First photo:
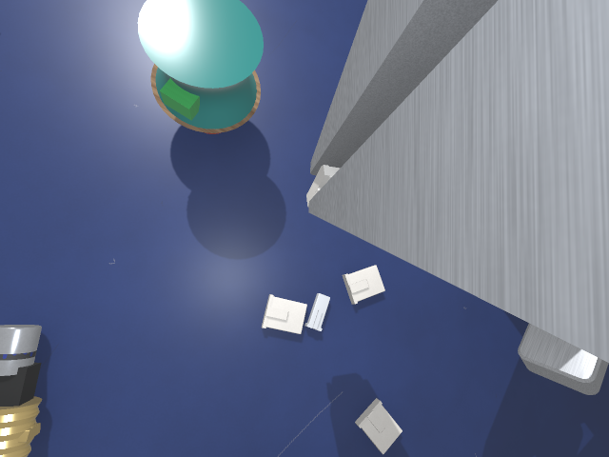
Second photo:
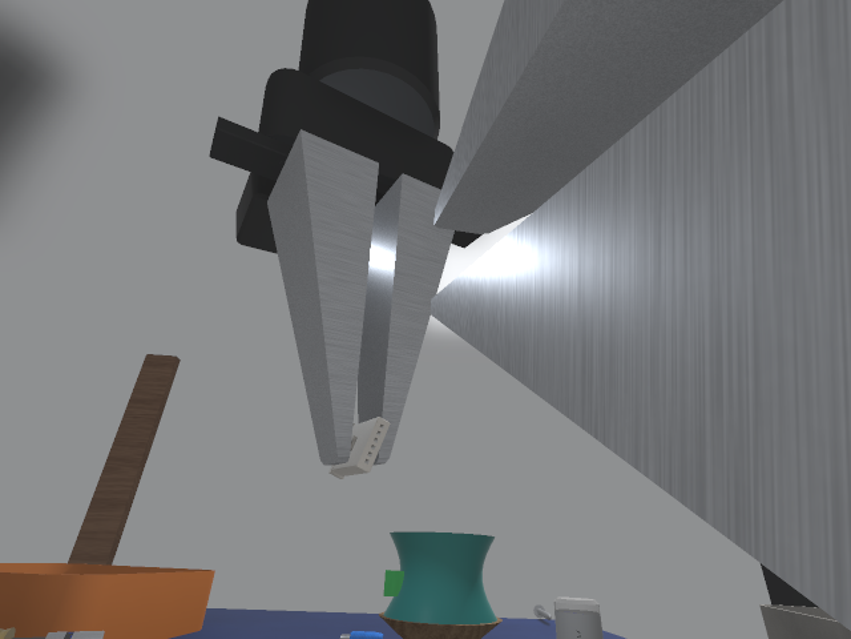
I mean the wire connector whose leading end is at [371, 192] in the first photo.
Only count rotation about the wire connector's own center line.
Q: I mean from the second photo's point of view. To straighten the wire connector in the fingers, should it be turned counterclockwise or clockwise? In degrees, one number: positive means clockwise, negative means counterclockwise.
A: -24
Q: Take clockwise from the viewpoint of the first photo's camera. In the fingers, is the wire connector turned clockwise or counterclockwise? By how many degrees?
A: counterclockwise, 24°
